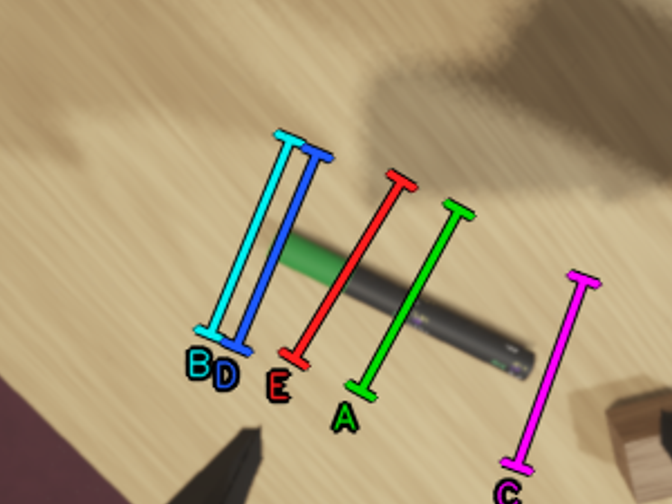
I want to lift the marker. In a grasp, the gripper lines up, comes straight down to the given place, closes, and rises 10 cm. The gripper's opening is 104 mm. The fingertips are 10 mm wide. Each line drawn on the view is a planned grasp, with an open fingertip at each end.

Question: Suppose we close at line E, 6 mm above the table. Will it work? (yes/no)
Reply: yes
